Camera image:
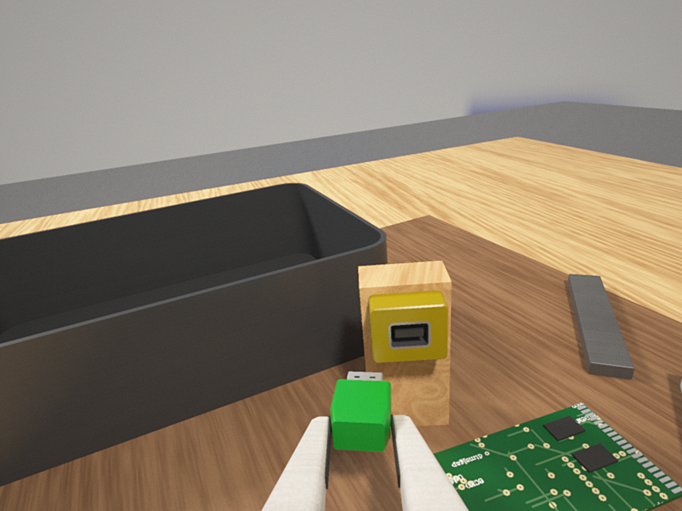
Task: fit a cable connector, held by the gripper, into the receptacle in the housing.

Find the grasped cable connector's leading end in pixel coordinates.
(365, 382)
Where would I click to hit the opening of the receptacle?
(409, 335)
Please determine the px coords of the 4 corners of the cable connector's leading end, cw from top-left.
(348, 371), (382, 372), (383, 393), (349, 391)
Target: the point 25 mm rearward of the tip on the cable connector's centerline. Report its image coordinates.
(359, 432)
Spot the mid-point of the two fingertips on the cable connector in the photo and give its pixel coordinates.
(360, 420)
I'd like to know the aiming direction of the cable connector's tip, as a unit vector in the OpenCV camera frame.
[0.13, -0.29, 0.95]
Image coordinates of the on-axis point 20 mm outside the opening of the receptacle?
(418, 376)
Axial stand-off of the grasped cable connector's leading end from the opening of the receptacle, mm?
3.2 mm
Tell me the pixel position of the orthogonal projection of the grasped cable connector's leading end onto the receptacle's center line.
(410, 341)
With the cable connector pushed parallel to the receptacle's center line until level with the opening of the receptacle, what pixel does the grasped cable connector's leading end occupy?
(365, 375)
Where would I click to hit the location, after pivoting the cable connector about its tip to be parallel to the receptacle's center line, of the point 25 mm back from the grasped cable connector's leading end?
(368, 441)
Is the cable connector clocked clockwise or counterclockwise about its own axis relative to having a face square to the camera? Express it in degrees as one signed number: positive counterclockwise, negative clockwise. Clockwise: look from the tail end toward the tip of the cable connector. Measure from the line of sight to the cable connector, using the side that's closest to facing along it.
8
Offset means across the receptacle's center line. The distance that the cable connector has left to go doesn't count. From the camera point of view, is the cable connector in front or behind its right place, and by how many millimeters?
Behind, 14.7 mm
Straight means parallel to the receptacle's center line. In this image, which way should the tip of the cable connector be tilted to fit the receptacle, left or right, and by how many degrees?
Left, 5 degrees
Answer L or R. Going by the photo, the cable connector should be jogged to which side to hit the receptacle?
R
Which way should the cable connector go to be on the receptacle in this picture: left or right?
right
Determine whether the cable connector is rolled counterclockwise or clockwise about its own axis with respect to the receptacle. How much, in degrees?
clockwise, 2°
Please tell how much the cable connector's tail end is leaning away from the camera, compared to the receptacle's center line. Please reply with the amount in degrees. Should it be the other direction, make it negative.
-8
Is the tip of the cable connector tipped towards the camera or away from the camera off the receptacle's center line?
away
